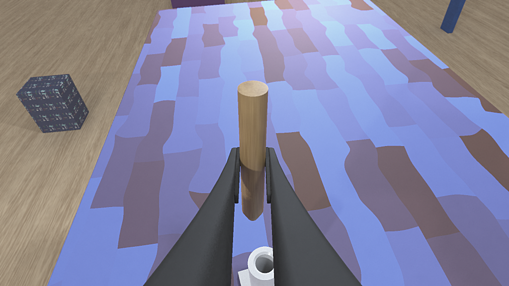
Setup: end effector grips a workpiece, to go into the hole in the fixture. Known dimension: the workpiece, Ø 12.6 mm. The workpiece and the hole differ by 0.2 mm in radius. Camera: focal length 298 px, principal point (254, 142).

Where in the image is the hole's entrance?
(264, 262)

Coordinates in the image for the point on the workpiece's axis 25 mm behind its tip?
(252, 189)

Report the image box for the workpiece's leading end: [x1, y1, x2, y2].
[247, 212, 257, 220]

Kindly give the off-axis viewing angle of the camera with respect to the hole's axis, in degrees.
25.1

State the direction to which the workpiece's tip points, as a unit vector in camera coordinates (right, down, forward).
[0.00, 0.75, 0.66]

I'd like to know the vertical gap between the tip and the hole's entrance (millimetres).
39.9

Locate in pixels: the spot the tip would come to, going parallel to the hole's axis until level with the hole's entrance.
(255, 249)

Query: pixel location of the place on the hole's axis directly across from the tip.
(263, 230)

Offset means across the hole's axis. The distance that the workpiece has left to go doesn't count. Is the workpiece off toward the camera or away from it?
away

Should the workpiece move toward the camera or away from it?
toward

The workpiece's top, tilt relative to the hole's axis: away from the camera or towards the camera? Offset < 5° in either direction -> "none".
none

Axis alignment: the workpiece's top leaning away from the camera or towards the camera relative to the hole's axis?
away
